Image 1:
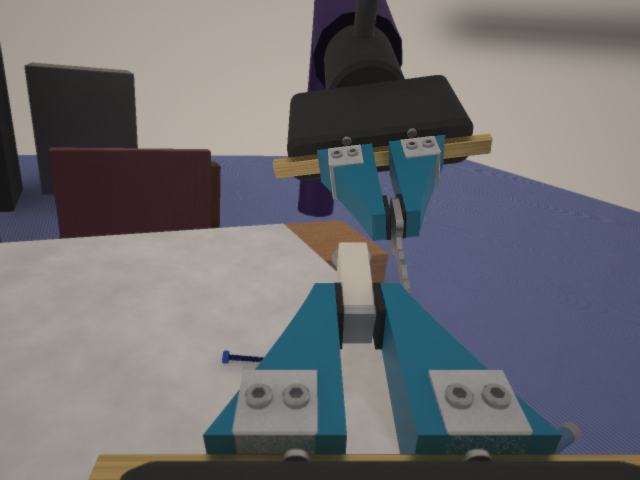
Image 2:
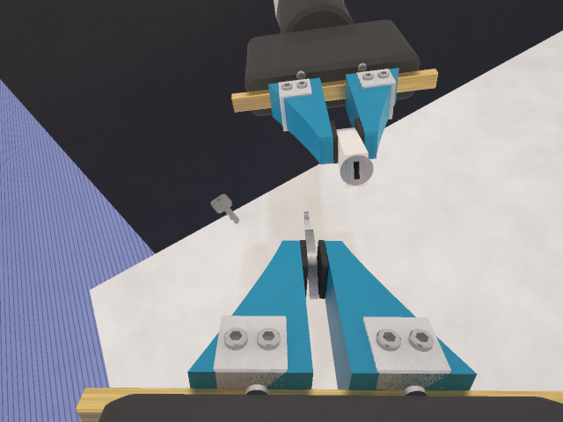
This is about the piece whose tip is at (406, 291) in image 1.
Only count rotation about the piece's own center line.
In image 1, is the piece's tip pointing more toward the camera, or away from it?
toward
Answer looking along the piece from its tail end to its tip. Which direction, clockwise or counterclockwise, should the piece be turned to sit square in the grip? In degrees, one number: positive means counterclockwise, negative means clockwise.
-6
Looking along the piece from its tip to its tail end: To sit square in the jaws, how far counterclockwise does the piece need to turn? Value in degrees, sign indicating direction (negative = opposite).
6
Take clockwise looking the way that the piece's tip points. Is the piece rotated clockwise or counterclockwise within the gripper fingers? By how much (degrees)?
counterclockwise, 6 degrees
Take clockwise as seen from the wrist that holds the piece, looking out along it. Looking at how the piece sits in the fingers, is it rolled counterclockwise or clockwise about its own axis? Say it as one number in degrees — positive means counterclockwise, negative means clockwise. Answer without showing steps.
6
